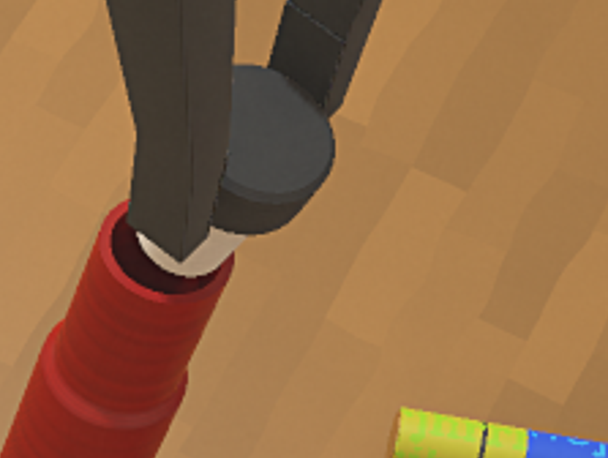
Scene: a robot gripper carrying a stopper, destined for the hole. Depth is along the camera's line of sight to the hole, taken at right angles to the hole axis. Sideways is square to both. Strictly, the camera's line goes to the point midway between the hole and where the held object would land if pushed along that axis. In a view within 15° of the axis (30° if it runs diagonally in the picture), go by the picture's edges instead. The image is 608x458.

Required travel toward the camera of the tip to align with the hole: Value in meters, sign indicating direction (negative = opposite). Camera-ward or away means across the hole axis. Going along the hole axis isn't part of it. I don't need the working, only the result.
-0.0004

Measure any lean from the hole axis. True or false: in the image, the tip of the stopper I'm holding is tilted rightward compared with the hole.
False

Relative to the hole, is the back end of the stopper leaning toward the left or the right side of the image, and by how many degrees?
Toward the right side, 9 degrees

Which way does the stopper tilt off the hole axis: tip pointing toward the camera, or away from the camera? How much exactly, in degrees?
Away, 3°

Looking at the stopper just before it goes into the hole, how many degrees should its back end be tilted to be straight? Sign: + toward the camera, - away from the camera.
-3°
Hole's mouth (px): x=166, y=248
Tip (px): x=182, y=233
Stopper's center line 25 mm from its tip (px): x=258, y=134
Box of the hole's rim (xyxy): [110, 202, 223, 294]
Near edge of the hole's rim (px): x=148, y=289
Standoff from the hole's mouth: 0.0044 m
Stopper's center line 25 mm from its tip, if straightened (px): x=235, y=114
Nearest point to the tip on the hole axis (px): x=175, y=228
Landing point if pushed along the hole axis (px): x=174, y=253
